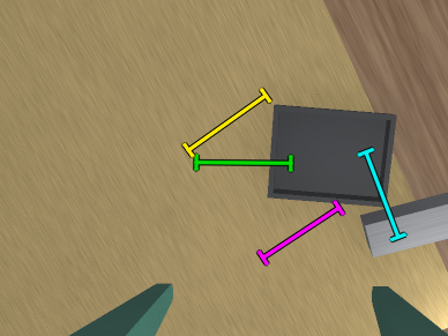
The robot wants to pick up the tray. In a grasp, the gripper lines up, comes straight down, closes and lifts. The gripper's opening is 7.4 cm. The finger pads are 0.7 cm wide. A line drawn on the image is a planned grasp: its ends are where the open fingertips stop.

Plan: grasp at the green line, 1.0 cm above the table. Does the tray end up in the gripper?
Yes.
